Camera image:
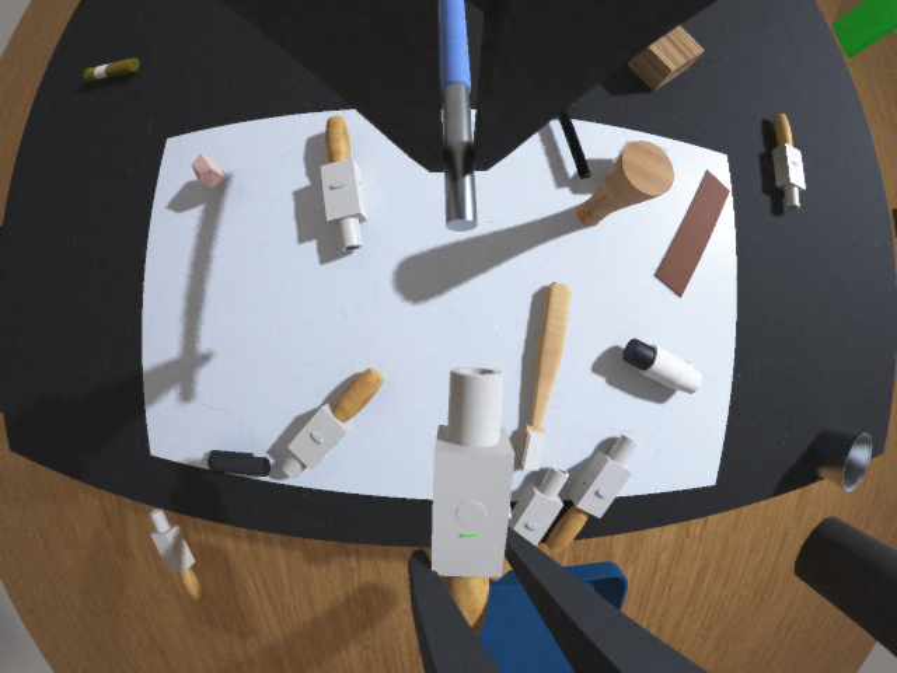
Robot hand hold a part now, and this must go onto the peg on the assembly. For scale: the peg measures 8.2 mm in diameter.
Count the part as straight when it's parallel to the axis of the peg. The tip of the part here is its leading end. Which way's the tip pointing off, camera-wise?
Toward the camera.
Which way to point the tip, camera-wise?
Away from the camera.
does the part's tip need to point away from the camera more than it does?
yes
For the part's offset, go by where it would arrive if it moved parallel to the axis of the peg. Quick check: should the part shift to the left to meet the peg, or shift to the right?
It should shift to the left.
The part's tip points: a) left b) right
b
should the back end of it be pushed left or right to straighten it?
right
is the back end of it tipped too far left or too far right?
left
